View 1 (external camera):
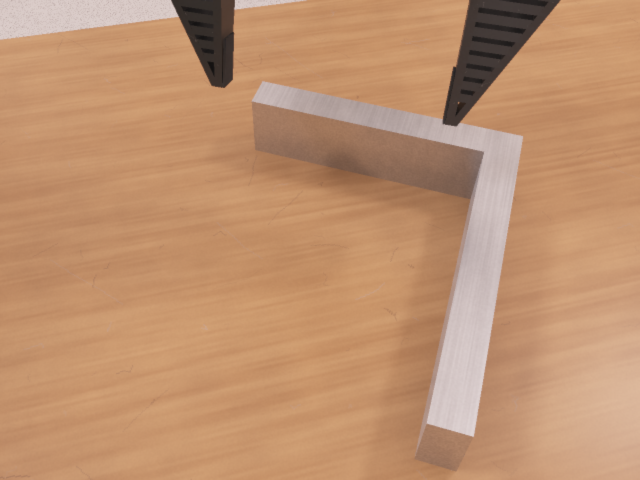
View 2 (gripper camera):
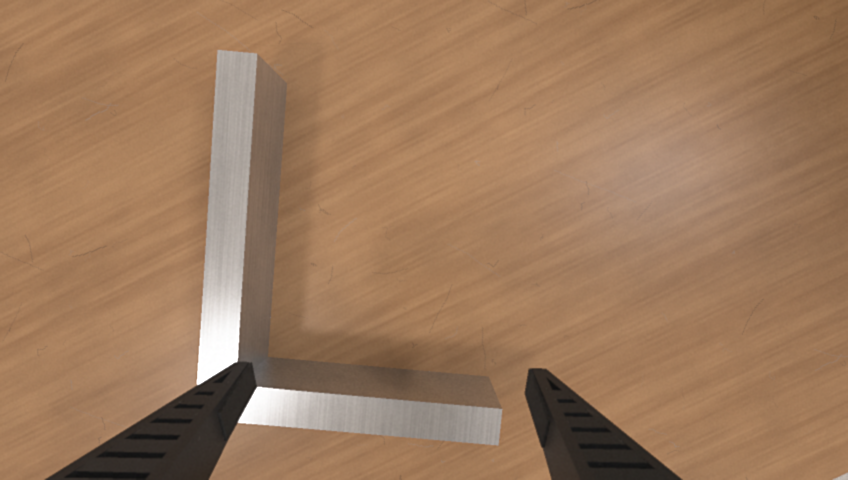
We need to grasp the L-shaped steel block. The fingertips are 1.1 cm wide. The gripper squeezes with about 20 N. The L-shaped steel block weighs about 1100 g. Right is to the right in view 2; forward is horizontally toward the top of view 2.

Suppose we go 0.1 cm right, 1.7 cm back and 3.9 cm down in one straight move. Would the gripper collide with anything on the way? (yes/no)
yes
